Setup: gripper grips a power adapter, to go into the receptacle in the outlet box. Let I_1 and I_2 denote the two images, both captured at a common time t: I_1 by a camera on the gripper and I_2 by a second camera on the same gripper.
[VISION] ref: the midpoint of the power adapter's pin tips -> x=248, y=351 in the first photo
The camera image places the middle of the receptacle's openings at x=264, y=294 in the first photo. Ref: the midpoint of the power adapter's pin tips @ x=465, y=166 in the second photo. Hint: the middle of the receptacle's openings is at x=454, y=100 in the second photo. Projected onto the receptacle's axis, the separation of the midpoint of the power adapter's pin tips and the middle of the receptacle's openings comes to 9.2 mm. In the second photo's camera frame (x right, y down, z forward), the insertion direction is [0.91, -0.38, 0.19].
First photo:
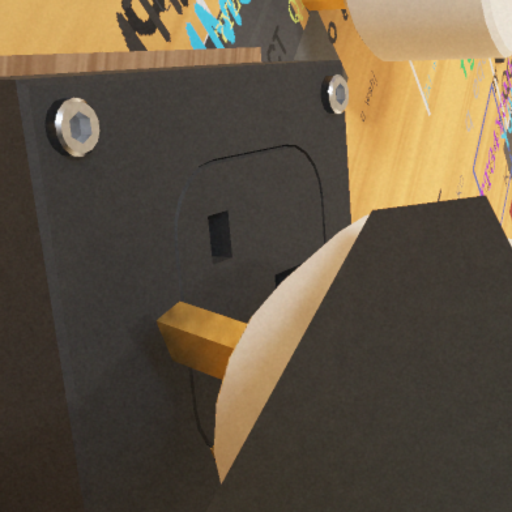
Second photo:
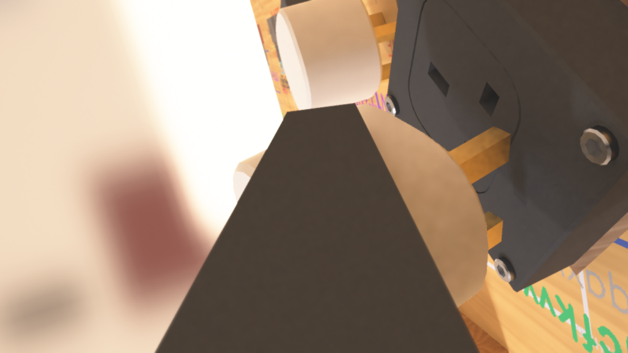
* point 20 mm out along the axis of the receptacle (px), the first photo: x=378, y=305
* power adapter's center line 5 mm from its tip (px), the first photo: x=276, y=361
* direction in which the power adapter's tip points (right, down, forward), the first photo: [-0.83, -0.24, 0.51]
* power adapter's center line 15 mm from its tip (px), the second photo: x=412, y=197
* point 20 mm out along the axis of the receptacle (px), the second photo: x=381, y=131
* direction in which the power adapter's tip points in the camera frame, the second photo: [0.83, -0.44, 0.35]
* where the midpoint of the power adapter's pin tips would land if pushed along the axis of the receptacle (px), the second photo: x=500, y=150
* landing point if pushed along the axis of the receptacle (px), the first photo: x=194, y=344
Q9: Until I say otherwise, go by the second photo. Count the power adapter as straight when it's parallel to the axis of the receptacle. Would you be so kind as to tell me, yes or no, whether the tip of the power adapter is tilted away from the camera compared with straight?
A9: Yes
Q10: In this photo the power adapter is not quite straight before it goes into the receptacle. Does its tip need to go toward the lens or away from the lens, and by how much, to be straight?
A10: Toward the lens, 10°
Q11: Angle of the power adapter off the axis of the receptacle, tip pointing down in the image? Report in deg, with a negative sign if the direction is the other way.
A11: -5
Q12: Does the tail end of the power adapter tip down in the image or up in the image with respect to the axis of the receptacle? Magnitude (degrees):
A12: down, 5°
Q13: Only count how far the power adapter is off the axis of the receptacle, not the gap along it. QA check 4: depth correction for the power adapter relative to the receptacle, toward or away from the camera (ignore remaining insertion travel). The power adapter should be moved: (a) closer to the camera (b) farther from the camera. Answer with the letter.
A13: b
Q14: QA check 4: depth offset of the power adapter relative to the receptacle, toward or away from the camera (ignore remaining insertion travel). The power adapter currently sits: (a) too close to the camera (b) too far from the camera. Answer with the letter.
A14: a
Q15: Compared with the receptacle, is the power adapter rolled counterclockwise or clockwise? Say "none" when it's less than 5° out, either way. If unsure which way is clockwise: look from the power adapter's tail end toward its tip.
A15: counterclockwise
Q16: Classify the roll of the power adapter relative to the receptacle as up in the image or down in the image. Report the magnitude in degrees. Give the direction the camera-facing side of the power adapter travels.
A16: up, 22°
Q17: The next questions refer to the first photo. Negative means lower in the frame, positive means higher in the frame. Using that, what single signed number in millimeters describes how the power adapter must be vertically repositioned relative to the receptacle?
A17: +8.4 mm
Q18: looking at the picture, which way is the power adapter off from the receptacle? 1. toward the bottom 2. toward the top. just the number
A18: 1
